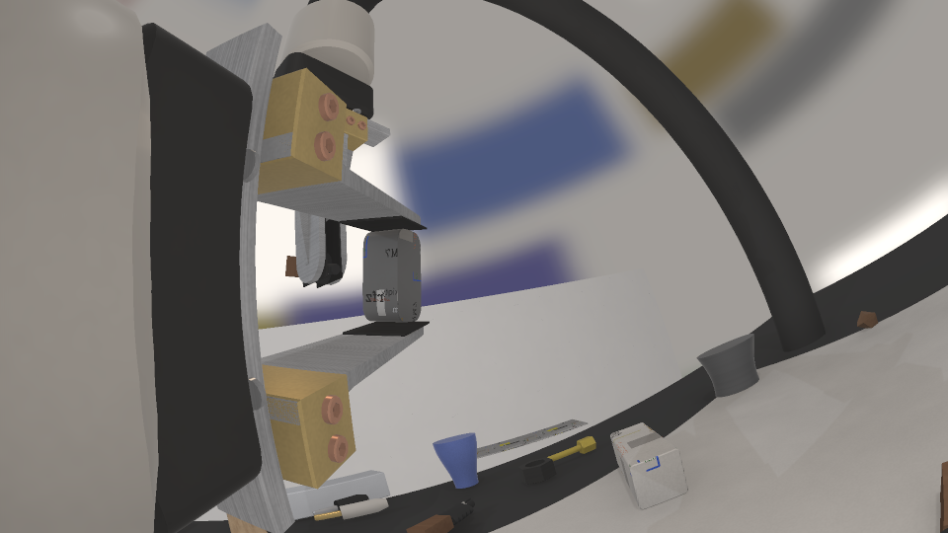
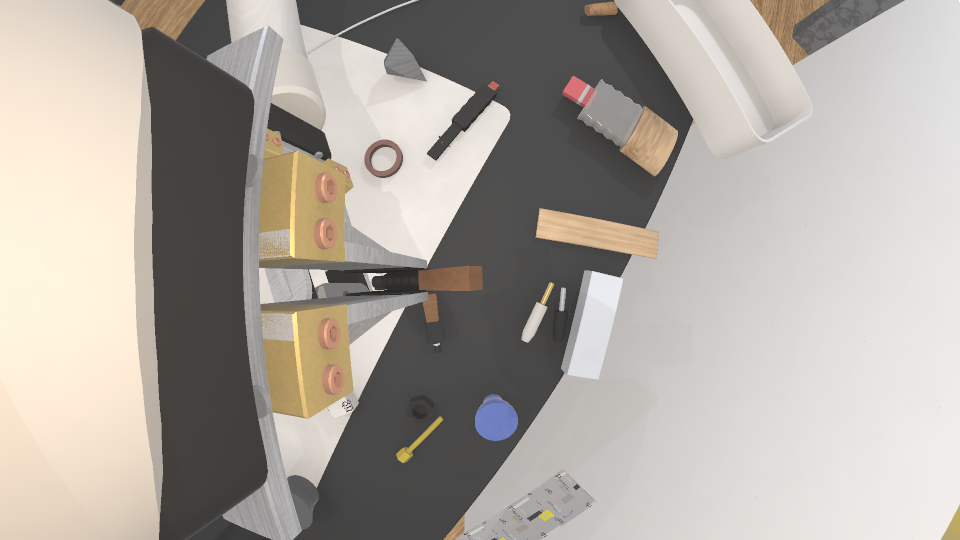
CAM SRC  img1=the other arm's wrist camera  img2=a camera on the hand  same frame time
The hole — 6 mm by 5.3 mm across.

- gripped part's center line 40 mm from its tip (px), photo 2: (463, 278)
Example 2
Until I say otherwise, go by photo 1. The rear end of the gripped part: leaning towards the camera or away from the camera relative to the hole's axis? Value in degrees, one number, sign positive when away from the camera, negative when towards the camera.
18.6
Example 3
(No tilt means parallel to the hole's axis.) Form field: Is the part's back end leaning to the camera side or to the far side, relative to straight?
The back end leans 18.6° to the far side.
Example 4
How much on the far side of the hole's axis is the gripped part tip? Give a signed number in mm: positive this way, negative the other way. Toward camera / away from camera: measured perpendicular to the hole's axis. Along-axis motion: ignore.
0.6
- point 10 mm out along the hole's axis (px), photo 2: (363, 288)
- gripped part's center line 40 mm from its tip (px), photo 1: (296, 266)
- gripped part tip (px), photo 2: (375, 282)
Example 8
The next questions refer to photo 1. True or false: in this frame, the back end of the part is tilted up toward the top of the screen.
True
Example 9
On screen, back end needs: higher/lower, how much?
Lower, 3.8°
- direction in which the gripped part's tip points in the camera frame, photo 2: [-0.91, 0.05, 0.40]
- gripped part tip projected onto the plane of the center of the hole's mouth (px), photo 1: (371, 267)
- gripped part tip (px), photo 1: (335, 269)
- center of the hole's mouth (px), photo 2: (347, 296)
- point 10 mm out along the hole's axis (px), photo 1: (351, 276)
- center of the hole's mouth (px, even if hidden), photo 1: (371, 276)
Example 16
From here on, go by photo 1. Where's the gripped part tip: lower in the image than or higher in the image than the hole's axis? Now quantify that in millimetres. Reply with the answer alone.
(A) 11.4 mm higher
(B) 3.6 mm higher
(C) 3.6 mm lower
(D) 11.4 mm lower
B
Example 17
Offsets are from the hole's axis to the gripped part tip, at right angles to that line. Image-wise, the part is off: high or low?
High
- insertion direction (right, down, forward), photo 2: [-0.89, 0.35, 0.28]
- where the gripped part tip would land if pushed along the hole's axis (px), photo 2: (341, 296)
